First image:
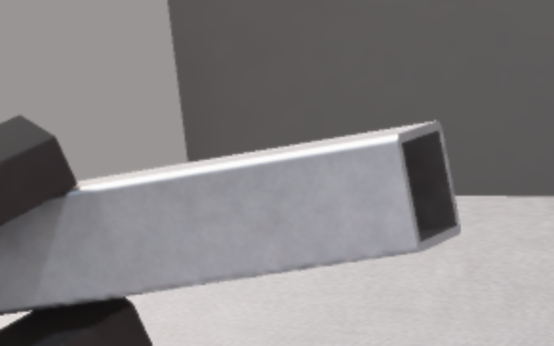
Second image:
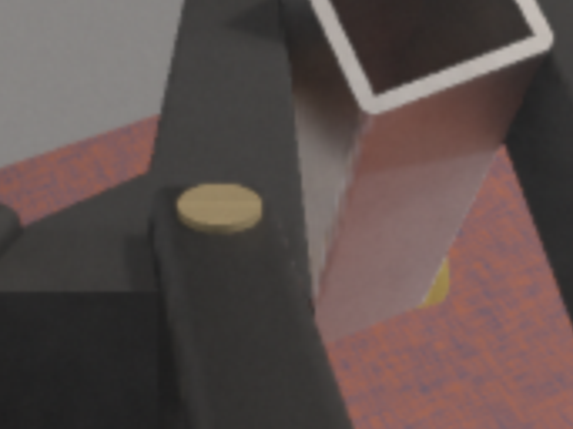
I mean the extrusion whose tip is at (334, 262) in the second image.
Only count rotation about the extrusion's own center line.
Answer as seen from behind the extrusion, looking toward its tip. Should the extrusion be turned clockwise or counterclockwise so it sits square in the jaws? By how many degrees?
clockwise, 21.9°
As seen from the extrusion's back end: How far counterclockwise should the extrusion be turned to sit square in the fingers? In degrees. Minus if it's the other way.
-21.9
